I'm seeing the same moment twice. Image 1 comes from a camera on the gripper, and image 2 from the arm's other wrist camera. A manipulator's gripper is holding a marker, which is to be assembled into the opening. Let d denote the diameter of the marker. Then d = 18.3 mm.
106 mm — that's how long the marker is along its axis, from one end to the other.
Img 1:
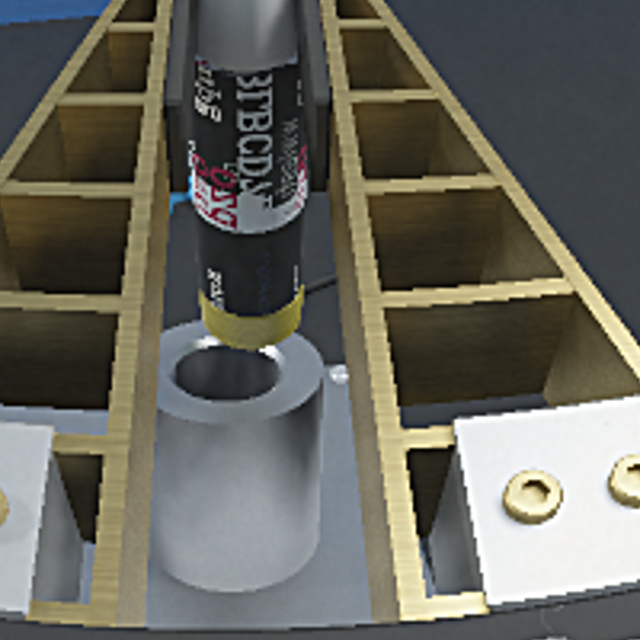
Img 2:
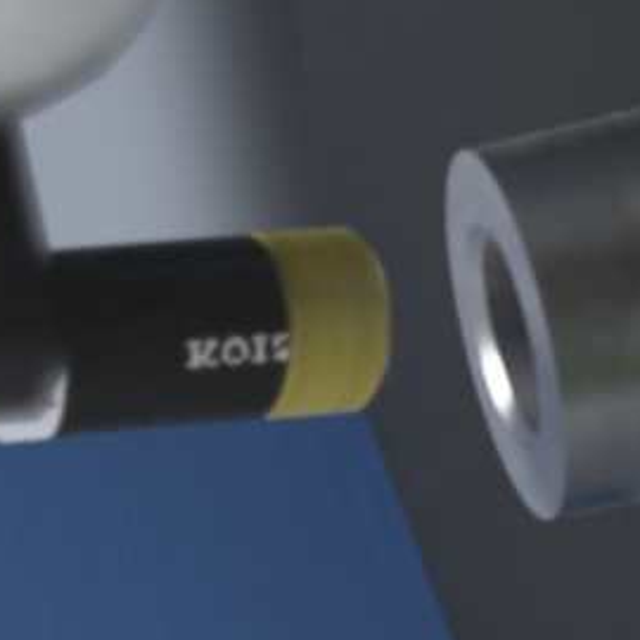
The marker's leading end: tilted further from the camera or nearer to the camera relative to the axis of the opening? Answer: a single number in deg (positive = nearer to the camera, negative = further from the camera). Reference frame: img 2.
-18

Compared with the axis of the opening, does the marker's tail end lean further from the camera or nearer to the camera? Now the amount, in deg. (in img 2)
nearer, 18 degrees

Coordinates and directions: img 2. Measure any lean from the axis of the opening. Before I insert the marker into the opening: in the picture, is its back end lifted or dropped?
Lifted

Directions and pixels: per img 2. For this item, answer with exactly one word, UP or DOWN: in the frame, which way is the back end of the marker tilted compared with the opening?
UP

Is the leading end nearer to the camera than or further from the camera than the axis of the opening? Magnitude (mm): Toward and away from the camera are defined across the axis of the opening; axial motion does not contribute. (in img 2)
further, 1.0 mm

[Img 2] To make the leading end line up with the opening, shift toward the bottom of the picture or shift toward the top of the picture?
down
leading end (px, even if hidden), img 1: (251, 314)
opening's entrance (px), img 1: (227, 367)
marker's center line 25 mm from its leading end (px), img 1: (249, 222)
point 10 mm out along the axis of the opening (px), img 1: (226, 324)
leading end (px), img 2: (352, 318)
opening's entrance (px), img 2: (501, 335)
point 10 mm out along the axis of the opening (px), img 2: (394, 358)
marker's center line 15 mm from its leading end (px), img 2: (206, 330)
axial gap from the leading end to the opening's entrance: 12.9 mm
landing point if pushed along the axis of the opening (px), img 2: (488, 288)
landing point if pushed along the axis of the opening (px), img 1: (252, 370)

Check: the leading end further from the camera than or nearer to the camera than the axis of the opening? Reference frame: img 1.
nearer
